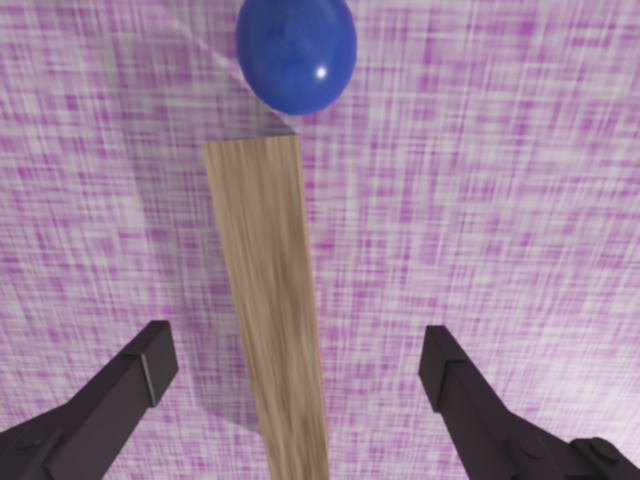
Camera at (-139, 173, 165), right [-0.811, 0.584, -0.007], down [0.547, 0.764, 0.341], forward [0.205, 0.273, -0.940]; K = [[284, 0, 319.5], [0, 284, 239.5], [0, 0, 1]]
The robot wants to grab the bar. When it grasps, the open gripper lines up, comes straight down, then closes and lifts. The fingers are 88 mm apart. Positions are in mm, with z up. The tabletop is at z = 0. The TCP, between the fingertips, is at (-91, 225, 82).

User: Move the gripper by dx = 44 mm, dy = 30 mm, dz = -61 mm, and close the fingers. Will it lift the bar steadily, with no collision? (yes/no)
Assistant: yes

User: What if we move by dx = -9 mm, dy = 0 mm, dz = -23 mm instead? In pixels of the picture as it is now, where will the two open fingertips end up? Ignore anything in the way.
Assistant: (216, 298) and (422, 302)
